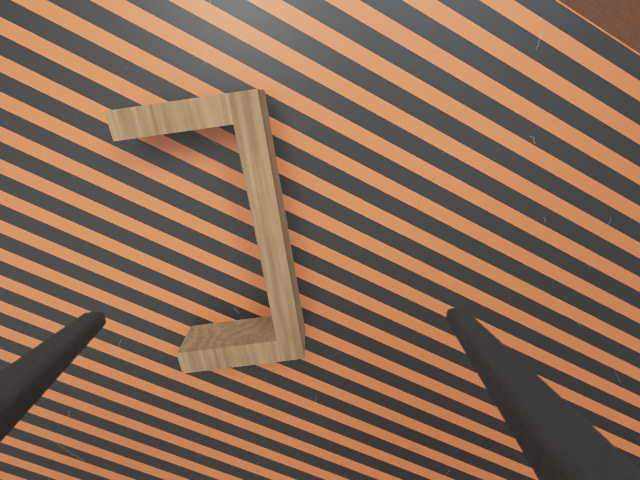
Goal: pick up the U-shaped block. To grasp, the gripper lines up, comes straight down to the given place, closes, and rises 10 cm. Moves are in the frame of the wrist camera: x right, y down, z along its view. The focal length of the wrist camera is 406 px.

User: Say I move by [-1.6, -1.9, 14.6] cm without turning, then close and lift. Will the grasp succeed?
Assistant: Yes.
